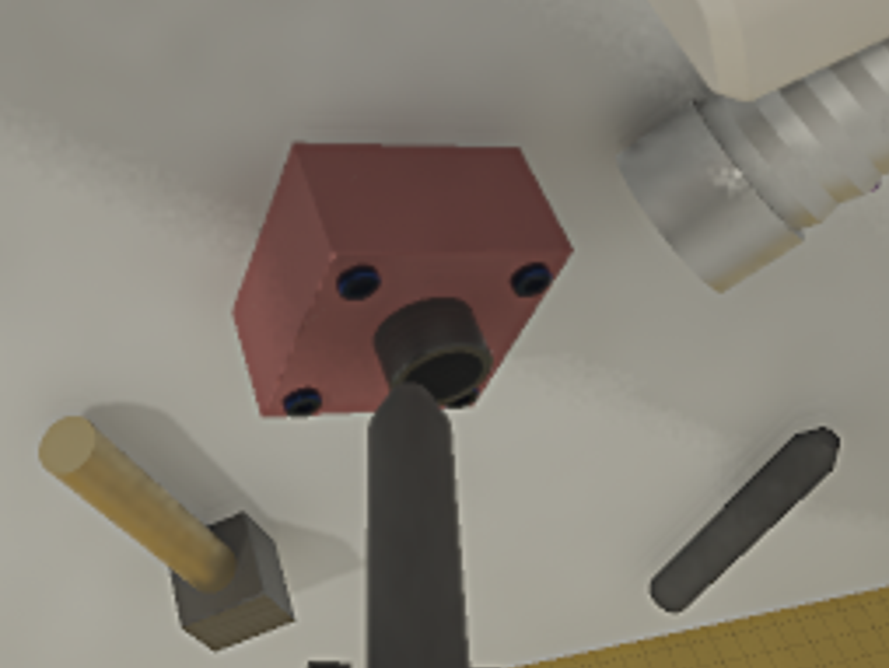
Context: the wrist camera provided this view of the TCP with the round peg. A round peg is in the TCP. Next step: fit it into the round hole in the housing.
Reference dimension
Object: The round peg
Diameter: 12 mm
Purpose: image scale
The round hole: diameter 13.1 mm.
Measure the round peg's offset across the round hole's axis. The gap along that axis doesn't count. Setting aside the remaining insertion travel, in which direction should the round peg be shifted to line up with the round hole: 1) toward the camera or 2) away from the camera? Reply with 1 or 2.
2

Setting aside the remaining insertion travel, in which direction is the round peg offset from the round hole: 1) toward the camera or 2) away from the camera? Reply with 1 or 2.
1

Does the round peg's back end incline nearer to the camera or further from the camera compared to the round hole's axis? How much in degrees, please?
21.9 deg nearer

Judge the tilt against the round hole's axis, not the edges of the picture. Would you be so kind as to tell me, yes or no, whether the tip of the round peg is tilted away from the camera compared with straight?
Yes

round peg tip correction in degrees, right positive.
-11.5

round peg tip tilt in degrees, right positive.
11.5
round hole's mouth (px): [442, 377]
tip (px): [408, 398]
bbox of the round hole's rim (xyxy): [401, 352, 483, 402]
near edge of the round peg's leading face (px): [404, 382]
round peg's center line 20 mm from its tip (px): [411, 493]
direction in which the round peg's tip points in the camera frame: [0.10, -0.54, 0.83]
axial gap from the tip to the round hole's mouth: 4 mm
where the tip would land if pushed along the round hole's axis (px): [401, 378]
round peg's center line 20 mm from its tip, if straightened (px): [453, 516]
